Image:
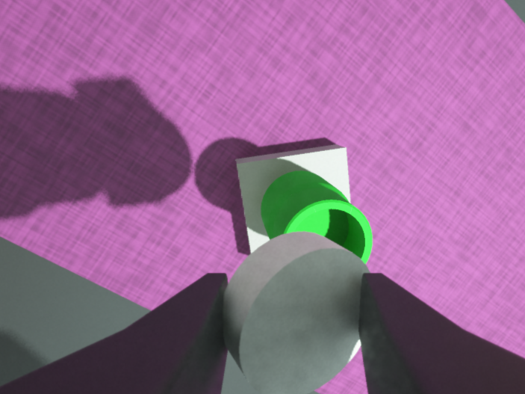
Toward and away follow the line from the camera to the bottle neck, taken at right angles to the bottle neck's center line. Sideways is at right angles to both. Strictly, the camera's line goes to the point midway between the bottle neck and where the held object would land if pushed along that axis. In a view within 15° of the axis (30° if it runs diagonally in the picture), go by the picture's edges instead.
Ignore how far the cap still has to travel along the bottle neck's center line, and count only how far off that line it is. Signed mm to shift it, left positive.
-18.5 mm
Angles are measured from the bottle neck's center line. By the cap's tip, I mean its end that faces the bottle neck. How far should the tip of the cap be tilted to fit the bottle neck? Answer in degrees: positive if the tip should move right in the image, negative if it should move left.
+16.6°
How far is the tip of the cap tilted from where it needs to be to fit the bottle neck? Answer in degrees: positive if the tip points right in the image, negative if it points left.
-16.6°
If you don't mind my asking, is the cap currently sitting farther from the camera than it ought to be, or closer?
closer
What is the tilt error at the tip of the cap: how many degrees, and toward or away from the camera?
10.9° toward the camera
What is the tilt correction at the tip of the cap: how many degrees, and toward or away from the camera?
10.9° away from the camera
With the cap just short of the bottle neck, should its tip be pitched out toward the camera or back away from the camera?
Back away from the camera
